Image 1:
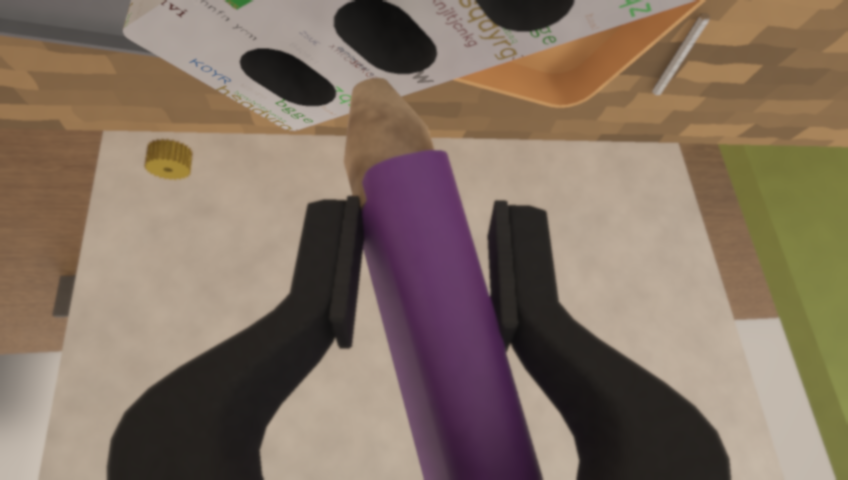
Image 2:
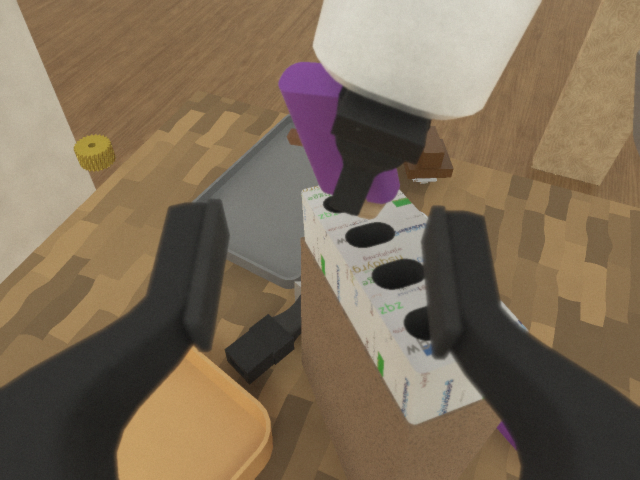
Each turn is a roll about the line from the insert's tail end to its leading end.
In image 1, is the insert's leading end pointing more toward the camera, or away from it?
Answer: away

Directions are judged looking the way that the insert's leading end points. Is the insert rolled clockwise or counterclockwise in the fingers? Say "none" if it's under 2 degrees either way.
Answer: clockwise
